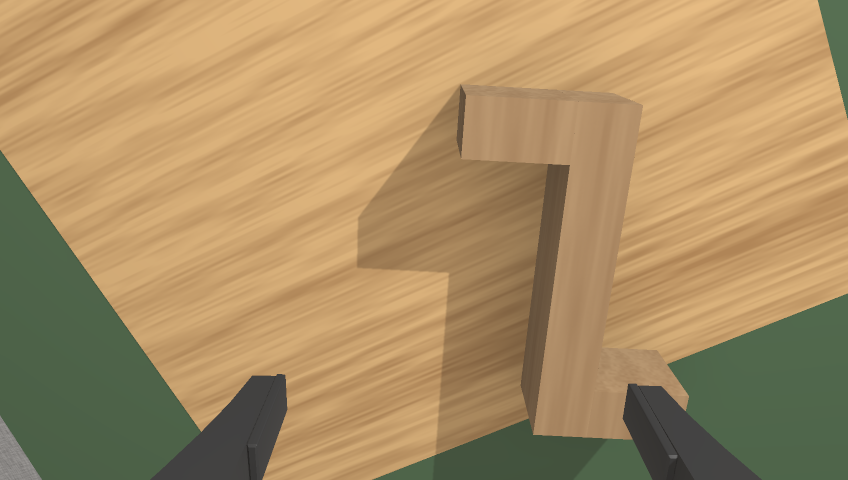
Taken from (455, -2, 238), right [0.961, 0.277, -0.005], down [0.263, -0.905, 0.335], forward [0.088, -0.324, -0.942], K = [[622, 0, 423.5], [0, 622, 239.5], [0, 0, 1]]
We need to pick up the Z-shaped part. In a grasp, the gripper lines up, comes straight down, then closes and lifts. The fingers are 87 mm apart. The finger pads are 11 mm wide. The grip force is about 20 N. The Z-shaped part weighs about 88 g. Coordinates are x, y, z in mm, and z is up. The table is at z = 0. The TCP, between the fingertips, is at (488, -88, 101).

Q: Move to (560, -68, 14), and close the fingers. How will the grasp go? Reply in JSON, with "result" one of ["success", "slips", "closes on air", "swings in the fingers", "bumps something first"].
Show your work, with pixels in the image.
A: Open fingertips: (528, 268) and (751, 274)
Their height above the table: 14 mm
Way in: clear.
The fingers overlap it by 21 mm from their tips.
Width at the pads: 20 mm
Once gripped, the pads press on it head-on.
Weight: about 88 g
Center of mass: (572, 267), 2 mm horizontally from the middle of where it's gripped
The pads can hold that.
Answer: {"result": "success"}
